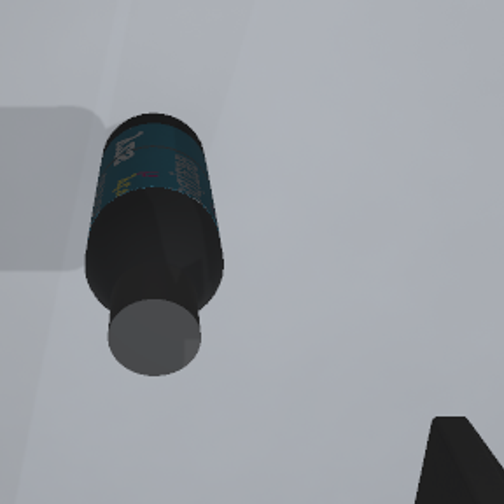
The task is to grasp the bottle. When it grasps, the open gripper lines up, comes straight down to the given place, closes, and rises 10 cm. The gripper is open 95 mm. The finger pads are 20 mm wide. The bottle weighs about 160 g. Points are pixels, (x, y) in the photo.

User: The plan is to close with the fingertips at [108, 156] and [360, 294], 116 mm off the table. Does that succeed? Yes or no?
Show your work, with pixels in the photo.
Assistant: Way in: clear.
Between the pads: nothing. They close 10 mm to the side of it.
Answer: No
